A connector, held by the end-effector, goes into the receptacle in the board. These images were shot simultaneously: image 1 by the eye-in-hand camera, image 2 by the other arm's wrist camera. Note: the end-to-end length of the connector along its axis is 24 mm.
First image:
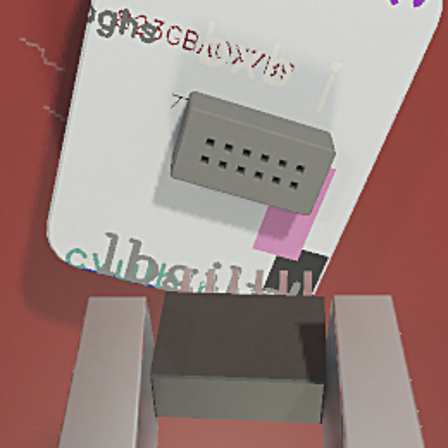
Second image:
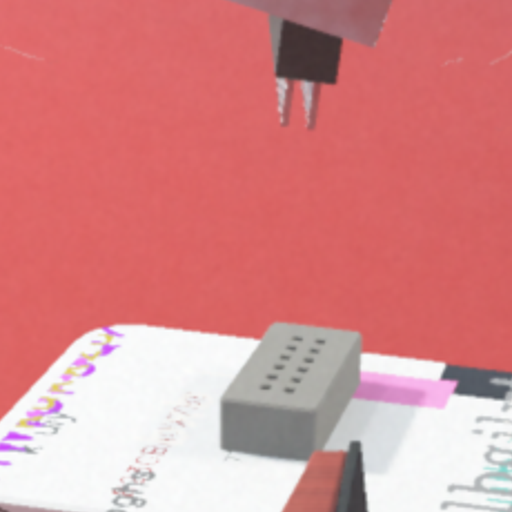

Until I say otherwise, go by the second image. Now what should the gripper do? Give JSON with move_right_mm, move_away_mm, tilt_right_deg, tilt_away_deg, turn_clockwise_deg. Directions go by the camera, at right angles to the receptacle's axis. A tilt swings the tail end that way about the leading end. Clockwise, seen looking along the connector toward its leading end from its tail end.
{"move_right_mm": 0.6, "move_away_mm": 2.1, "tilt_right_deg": -6, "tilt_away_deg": 4, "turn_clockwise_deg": 18}
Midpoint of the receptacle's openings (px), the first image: [252, 164]
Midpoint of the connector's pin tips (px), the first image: [247, 281]
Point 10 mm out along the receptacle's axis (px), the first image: [254, 190]
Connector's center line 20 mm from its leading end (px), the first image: [239, 378]
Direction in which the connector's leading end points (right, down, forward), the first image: [0.08, -0.72, 0.69]
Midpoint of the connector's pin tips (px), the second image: [294, 102]
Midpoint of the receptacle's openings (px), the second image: [293, 363]
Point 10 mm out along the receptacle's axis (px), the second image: [294, 300]
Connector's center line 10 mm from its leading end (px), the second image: [303, 33]
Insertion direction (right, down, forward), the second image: [-0.08, 0.91, 0.40]
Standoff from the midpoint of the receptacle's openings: 40.5 mm
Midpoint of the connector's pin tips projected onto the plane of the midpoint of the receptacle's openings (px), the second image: [289, 369]
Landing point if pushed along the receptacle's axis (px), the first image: [241, 161]
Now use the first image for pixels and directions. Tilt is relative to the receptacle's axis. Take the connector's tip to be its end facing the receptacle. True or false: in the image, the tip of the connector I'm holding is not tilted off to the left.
True
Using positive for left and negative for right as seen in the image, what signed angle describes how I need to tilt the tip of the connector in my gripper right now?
5°
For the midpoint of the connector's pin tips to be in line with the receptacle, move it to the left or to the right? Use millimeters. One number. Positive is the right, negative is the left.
2.0
